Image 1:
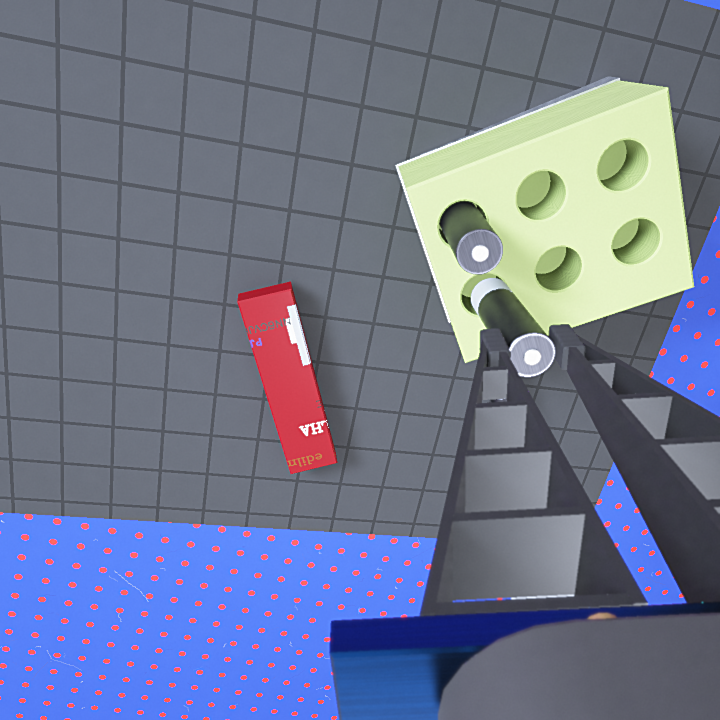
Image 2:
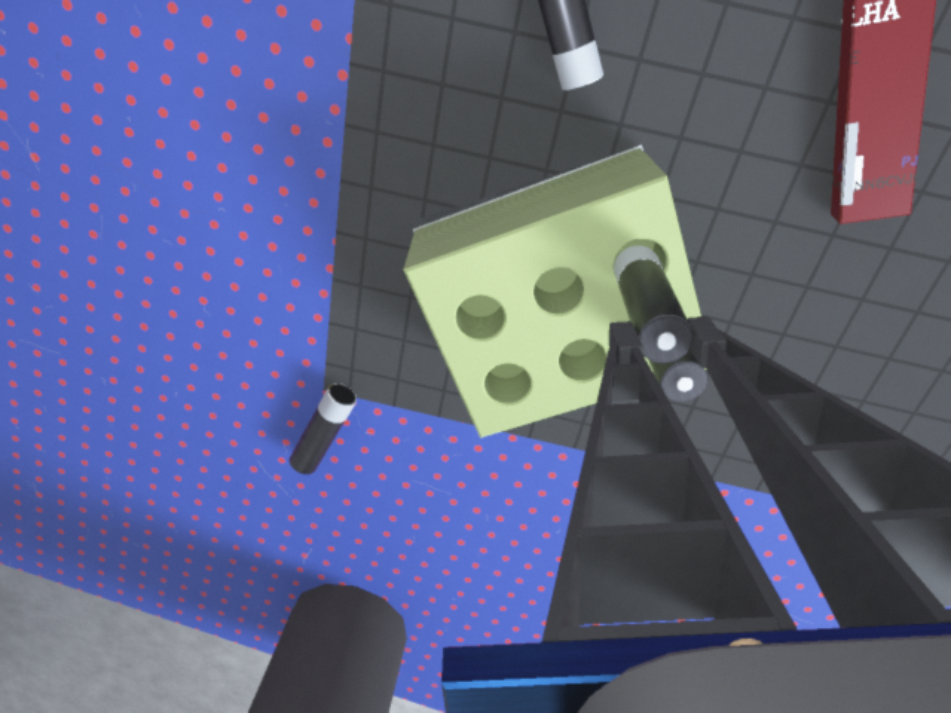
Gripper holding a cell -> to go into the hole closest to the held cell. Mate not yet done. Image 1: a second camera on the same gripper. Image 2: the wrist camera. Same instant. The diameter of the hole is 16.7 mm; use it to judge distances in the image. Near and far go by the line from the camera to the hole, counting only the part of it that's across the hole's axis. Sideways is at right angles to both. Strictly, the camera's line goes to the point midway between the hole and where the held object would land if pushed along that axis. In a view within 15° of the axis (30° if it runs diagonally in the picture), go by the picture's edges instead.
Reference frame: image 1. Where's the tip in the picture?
[490, 296]
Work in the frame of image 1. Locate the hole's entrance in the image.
[484, 295]
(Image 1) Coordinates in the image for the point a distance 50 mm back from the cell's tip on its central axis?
[531, 355]
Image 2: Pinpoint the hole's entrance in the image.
[641, 264]
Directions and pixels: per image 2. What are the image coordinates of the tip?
[636, 266]
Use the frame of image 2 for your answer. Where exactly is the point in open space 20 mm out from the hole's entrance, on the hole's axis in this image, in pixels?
[654, 288]
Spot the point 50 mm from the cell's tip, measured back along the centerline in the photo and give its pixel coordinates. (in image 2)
[665, 340]
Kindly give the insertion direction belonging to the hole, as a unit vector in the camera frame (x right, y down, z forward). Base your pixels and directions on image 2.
[0.02, -0.48, 0.88]
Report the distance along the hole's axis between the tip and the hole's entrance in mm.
1 mm
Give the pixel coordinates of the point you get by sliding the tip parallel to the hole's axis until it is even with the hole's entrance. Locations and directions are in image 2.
[635, 264]
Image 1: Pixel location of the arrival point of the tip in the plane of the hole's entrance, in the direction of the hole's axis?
[489, 295]
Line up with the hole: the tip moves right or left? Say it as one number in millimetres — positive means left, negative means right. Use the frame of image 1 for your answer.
2
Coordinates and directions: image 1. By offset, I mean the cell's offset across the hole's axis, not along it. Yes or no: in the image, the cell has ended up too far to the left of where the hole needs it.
No
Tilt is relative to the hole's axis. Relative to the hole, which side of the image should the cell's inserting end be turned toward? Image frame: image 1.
Right
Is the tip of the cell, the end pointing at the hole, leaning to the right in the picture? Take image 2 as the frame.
Yes
